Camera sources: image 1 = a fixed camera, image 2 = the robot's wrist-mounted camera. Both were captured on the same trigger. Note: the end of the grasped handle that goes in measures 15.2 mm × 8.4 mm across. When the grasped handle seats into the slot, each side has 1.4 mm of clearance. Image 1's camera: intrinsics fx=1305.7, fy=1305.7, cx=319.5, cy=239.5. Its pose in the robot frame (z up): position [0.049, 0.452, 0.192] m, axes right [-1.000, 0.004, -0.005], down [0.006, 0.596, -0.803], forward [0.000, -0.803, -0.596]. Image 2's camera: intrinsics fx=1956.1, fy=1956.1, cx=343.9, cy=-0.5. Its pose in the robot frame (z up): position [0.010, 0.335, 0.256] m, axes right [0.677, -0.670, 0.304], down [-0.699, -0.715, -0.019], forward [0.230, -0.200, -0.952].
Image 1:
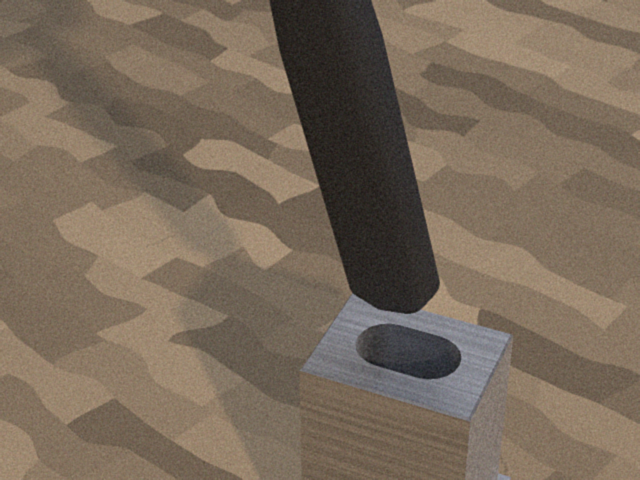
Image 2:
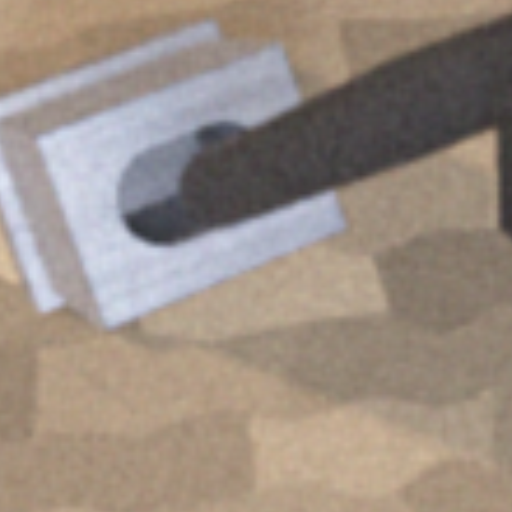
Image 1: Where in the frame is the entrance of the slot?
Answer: (408,350)

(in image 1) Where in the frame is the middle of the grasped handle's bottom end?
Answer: (398,301)

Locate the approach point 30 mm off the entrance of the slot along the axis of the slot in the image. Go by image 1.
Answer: (415,202)

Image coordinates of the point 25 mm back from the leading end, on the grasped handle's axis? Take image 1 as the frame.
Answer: (367,183)

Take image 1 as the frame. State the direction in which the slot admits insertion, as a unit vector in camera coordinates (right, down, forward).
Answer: [0.00, 0.80, 0.60]

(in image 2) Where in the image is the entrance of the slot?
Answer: (195,184)

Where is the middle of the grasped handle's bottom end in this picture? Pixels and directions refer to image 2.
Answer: (234,182)

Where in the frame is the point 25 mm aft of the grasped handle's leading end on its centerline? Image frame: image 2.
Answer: (326,143)

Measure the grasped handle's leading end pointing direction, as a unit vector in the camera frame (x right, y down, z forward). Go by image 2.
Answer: [-0.39, 0.23, 0.89]

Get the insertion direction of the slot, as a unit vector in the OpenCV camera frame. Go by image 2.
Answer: [-0.30, 0.02, 0.95]

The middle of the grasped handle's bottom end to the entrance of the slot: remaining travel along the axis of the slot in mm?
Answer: 10.2 mm

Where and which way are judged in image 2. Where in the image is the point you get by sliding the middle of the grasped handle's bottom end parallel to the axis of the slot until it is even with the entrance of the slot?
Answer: (210,175)

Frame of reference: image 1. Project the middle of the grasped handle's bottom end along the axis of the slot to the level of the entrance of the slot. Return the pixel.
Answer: (396,348)

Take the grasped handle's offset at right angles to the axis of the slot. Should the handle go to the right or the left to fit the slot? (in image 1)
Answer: It should go to the right.

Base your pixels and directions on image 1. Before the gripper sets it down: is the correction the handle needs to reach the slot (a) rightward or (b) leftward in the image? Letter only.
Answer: a

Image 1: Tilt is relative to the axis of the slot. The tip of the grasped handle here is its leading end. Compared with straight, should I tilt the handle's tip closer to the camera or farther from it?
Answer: Closer to the camera.

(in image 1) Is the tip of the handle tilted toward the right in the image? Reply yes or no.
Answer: yes

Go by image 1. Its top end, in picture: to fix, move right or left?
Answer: right

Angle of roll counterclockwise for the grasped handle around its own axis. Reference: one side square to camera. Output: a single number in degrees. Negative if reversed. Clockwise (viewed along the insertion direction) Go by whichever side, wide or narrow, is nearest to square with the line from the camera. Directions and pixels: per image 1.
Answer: -32
